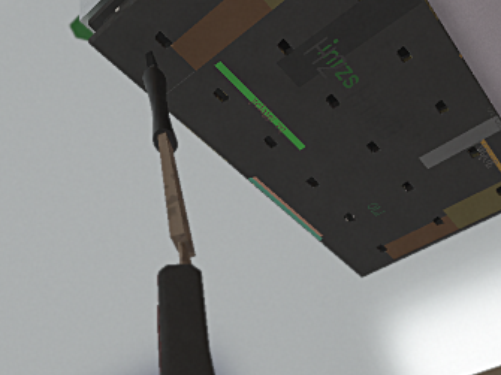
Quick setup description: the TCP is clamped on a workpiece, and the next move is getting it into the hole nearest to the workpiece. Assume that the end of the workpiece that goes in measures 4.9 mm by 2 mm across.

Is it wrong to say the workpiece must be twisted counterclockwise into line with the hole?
No

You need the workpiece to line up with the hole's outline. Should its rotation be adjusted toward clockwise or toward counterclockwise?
It should be adjusted toward counterclockwise.

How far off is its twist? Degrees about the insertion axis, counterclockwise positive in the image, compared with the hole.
-24

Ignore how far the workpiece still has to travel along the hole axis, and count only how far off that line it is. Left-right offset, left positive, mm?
4 mm

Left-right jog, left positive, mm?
-4 mm

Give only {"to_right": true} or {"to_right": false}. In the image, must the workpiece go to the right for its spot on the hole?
{"to_right": true}

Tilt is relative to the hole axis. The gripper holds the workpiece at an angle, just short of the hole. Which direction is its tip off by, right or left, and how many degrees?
Left, 3 degrees

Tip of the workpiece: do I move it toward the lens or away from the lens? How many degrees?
Away from the lens, 4°

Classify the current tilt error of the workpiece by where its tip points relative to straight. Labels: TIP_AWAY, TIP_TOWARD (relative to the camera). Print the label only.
TIP_TOWARD

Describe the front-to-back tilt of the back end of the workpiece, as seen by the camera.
Leaning away from the camera

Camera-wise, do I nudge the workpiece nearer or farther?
nearer

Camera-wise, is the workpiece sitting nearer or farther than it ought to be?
farther

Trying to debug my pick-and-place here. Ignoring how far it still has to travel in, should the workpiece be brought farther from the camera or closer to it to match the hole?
Closer
